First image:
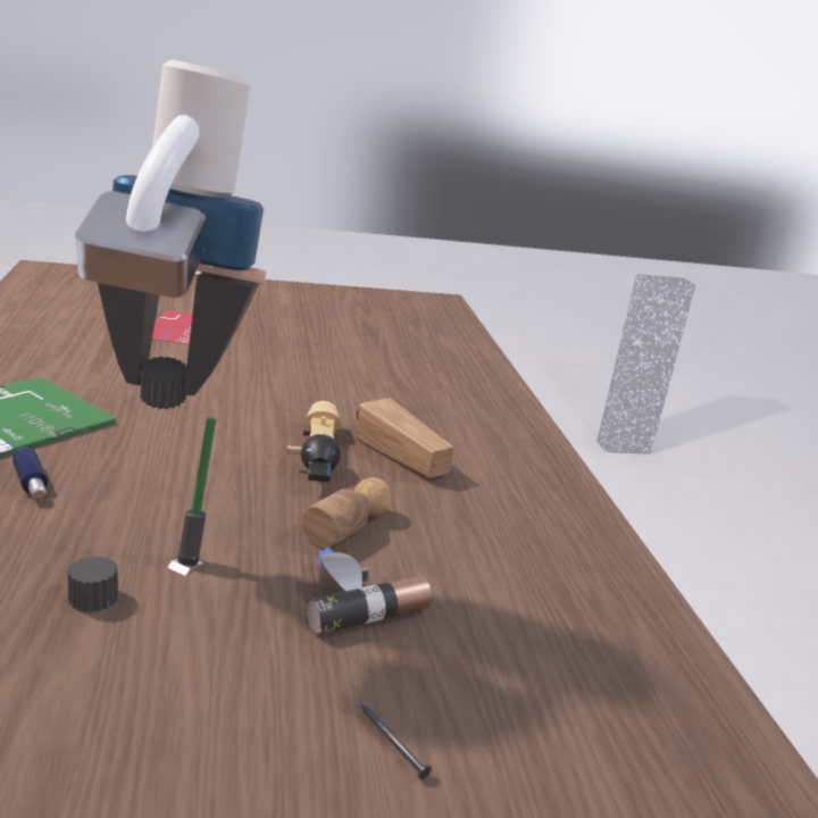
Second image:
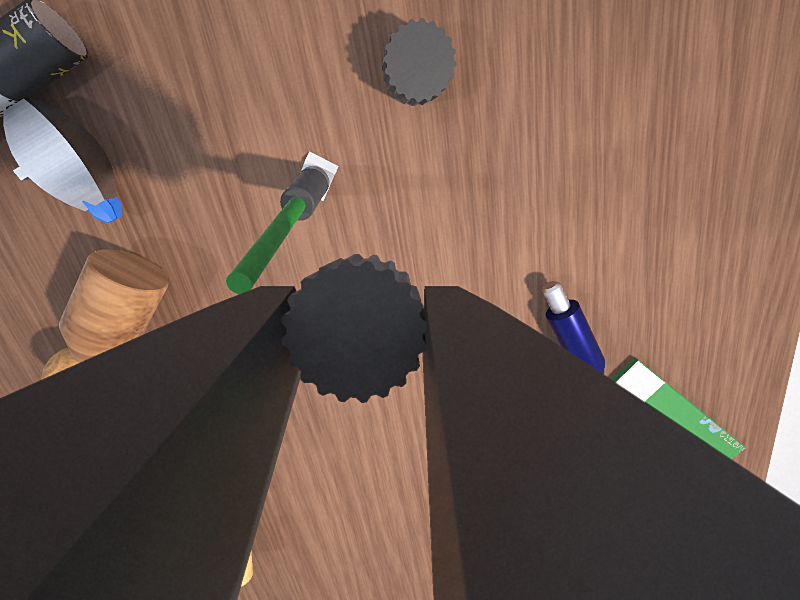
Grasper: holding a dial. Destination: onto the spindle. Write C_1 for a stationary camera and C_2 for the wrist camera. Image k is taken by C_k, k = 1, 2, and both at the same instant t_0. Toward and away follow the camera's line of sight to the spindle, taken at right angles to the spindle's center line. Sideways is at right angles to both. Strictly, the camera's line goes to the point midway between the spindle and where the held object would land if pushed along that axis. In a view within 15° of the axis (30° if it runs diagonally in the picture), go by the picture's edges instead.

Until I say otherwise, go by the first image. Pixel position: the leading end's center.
[163, 396]
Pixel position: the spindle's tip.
[211, 419]
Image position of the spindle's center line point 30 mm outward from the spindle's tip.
[220, 365]
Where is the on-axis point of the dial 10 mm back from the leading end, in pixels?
[164, 380]
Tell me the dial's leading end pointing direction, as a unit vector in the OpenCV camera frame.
[-0.19, 0.80, 0.57]
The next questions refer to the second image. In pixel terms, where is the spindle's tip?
[239, 283]
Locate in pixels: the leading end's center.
[364, 312]
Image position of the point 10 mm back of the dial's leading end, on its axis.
[359, 323]
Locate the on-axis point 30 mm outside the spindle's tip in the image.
[169, 378]
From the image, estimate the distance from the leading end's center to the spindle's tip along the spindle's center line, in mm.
6
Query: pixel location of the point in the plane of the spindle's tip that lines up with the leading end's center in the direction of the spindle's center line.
[366, 296]
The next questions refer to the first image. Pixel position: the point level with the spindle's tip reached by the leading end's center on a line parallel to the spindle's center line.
[161, 407]
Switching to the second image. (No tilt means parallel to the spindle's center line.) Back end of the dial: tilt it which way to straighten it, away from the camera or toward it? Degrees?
Away from the camera, 19.6°
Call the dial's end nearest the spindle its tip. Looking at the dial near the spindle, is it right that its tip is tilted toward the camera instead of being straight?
No
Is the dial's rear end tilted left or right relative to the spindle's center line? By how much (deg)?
8.6 degrees left
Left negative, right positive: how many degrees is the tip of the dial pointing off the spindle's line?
8.6°
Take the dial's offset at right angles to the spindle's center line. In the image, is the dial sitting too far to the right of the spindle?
Yes
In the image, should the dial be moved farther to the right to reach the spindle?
No
